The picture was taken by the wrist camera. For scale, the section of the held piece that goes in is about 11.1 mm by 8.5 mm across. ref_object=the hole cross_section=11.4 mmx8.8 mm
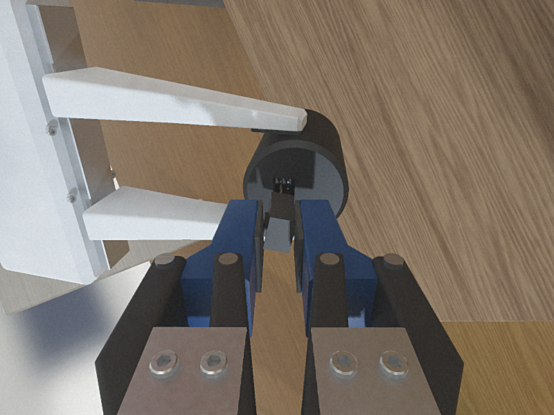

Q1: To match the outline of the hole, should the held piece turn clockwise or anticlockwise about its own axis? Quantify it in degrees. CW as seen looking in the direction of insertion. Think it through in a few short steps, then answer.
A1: Across its tip, its midline runs from (268, 203) to (290, 207)
Matched to the hole, that would run from (268, 205) to (290, 205)
So it's rolled about 10° clockwise
So: 10 degrees anticlockwise
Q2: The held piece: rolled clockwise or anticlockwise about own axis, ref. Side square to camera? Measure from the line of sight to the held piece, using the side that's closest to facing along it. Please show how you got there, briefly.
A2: Across its tip, its midline runs from (268, 203) to (290, 207)
Square to the camera, that would run from (268, 205) to (290, 205)
So it's rolled about 12° clockwise
So: clockwise
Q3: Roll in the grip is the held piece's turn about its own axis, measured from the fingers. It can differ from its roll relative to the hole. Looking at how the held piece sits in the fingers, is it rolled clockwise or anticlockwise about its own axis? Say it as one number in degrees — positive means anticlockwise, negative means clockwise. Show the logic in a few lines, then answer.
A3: Across its tip, its midline runs from (268, 203) to (290, 207)
Square in the fingers, that would run from (268, 205) to (290, 205)
So it's rolled about 12° clockwise
So: -12
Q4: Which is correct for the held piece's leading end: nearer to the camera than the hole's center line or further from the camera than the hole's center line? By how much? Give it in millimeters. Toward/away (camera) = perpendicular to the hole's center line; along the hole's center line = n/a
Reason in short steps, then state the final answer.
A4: Tip at (279, 205), hole at (283, 191)
Gap along the axis ≈ 10.1 mm
Pushed straight in, it lands at (282, 194)
Its miss has a component of 3.2 px further from the camera
Scale that way ≈ 2.19 px/mm
Offset = 3.2 / 2.19 = 1.5 mm
So: 1.5 mm further
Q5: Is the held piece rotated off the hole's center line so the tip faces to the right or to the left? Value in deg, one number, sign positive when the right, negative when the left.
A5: -6
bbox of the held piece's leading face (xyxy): [266, 190, 293, 219]
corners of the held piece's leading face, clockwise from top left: (271, 190), (293, 195), (287, 219), (266, 215)
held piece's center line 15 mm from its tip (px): (279, 226)
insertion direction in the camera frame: [0.11, -0.47, 0.87]
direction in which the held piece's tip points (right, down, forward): [0.01, -0.48, 0.88]
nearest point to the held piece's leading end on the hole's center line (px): (281, 202)
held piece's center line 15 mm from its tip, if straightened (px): (275, 225)
